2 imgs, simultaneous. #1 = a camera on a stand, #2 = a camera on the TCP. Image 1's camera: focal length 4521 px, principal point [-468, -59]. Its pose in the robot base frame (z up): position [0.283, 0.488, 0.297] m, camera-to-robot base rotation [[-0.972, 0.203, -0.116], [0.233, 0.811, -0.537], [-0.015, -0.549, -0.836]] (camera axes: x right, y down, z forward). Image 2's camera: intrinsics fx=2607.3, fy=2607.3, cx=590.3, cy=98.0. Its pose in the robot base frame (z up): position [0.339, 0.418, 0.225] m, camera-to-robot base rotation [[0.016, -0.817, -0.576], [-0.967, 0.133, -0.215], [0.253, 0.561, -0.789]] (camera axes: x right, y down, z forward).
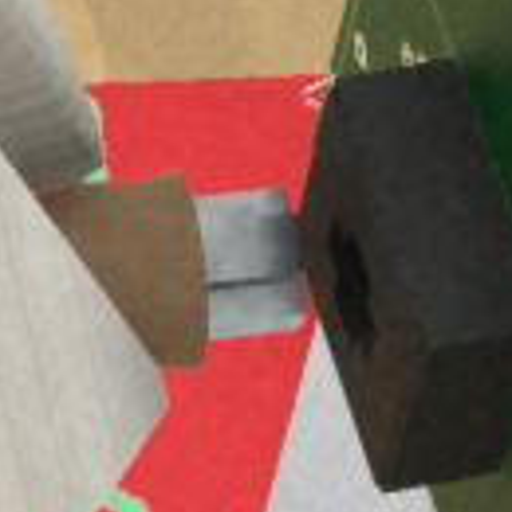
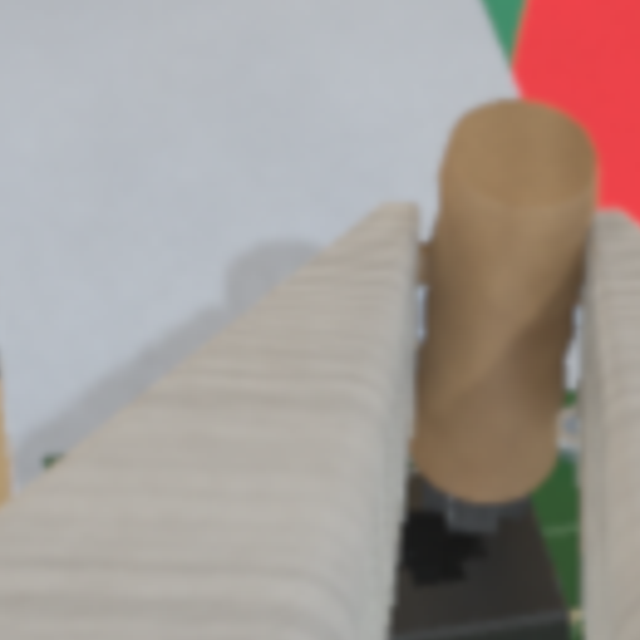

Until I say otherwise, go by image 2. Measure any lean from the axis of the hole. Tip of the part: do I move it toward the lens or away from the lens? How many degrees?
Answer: Away from the lens, 4°
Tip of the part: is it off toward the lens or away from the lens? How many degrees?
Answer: Toward the lens, 4°
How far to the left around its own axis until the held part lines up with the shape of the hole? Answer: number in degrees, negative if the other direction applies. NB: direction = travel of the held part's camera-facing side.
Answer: -14
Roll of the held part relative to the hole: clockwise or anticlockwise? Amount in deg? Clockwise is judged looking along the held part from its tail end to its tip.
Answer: Clockwise, 14 degrees
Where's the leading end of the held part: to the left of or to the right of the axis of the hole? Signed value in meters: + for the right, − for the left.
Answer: 0.0026
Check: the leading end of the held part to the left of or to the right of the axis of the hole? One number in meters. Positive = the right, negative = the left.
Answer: 0.0026
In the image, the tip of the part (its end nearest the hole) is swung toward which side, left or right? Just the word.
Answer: left
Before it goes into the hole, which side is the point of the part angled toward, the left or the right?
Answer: It's angled toward the left.
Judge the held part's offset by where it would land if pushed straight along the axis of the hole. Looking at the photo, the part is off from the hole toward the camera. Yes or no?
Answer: No
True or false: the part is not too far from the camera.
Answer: False
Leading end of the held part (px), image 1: [294, 257]
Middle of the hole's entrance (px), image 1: [351, 289]
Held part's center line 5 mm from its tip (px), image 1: [189, 270]
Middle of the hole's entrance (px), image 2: [429, 546]
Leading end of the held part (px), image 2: [472, 499]
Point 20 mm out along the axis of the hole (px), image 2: [436, 291]
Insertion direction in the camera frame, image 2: [-0.06, 0.82, 0.57]
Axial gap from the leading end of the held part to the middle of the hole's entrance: 0.0016 m
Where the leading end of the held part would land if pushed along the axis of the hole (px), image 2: [472, 519]
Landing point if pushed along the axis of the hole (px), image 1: [327, 251]
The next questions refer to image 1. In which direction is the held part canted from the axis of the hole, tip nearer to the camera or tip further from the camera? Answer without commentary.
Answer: Nearer
